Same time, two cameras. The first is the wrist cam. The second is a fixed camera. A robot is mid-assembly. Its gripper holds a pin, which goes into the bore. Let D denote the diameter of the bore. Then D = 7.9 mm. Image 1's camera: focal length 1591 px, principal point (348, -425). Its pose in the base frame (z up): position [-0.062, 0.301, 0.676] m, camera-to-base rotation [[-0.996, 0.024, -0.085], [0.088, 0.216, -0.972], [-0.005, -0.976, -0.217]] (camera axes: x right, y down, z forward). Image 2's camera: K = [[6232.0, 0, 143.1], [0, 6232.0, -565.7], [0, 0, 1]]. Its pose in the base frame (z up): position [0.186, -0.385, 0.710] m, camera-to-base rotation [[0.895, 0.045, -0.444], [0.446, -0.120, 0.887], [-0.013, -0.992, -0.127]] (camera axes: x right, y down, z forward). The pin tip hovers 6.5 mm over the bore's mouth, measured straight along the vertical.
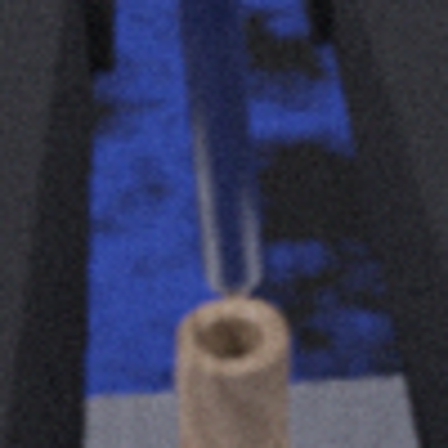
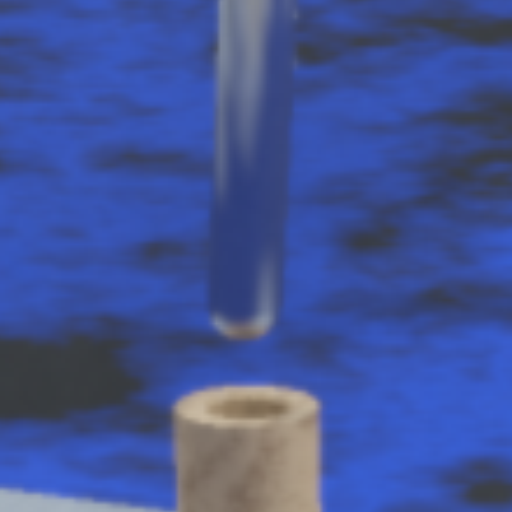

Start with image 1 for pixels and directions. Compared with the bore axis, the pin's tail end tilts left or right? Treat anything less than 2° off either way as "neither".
left
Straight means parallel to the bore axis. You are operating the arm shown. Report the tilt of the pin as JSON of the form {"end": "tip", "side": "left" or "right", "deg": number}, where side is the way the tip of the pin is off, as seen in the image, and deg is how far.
{"end": "tip", "side": "right", "deg": 4}
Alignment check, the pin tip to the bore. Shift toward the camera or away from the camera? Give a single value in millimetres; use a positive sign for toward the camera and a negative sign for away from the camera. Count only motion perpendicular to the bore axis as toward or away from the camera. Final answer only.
-0.4
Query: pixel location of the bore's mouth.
(232, 335)
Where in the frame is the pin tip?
(235, 290)
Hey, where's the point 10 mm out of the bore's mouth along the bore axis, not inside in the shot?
(230, 262)
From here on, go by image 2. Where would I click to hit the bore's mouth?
(247, 406)
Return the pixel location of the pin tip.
(243, 337)
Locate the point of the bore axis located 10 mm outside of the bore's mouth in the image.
(245, 303)
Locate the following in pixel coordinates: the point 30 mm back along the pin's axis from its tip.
(257, 29)
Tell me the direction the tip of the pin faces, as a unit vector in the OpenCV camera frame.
[-0.04, 0.99, 0.16]
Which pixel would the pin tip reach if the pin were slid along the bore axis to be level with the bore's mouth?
(244, 404)
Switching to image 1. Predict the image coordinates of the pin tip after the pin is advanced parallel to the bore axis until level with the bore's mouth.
(236, 337)
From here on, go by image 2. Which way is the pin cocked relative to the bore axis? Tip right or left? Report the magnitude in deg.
left, 3°
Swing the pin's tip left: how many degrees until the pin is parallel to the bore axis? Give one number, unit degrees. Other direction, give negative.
-3
